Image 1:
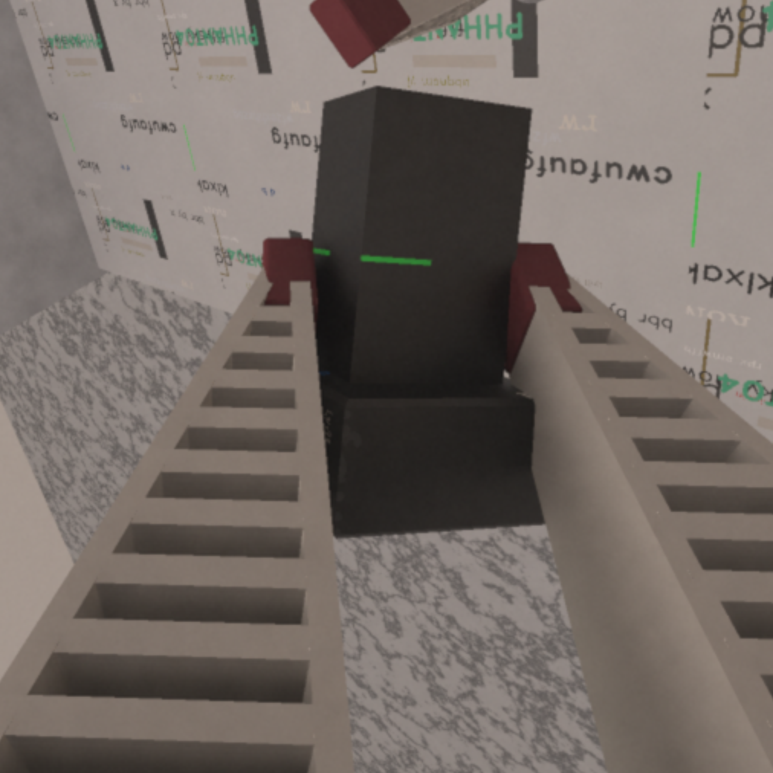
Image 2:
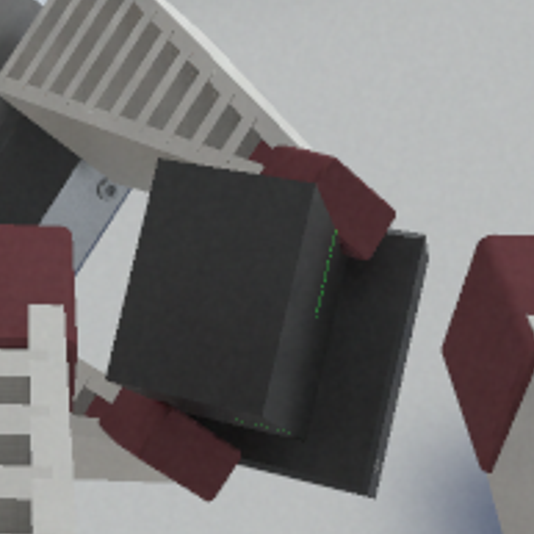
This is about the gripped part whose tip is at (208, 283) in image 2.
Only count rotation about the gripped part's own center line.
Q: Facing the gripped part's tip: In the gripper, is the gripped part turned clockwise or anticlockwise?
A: Anticlockwise
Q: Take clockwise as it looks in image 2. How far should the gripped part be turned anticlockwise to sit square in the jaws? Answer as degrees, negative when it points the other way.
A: -18.9
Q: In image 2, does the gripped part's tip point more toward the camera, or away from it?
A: Toward
